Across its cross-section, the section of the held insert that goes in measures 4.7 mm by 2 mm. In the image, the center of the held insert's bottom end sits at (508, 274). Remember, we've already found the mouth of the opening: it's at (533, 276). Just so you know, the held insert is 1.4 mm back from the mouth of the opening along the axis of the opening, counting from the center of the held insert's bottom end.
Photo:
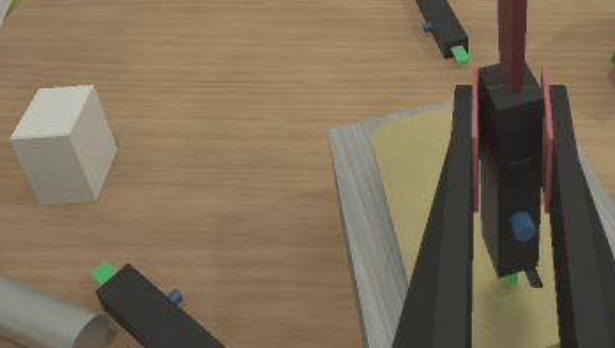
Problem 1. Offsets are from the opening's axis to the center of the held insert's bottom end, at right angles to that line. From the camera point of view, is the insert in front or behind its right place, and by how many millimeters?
In front, 1 mm

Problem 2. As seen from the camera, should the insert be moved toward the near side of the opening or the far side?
far

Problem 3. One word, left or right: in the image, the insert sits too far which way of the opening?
left

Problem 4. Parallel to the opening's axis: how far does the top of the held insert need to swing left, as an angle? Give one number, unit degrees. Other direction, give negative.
-1

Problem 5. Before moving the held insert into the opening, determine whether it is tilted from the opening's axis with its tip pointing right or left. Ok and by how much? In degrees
Right, 1°
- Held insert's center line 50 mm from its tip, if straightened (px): (518, 94)
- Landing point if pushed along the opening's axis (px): (508, 278)
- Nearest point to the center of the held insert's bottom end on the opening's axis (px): (533, 272)
